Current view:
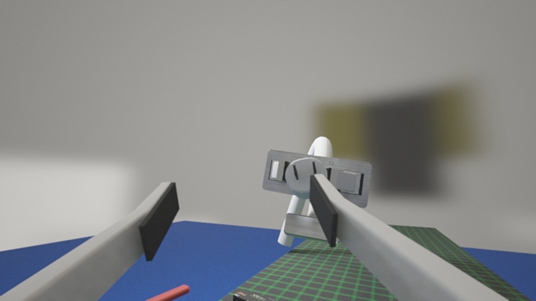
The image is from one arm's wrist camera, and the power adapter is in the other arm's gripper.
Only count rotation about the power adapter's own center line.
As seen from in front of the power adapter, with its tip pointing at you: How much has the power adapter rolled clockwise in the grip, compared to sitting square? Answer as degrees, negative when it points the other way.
-19.4
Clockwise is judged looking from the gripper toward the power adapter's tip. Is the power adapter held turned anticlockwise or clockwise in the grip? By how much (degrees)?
19.4 deg clockwise
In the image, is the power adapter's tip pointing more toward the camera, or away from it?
toward
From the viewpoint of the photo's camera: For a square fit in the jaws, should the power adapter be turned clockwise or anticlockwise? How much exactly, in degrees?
19.4 deg clockwise
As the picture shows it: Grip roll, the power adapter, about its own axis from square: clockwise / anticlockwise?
anticlockwise
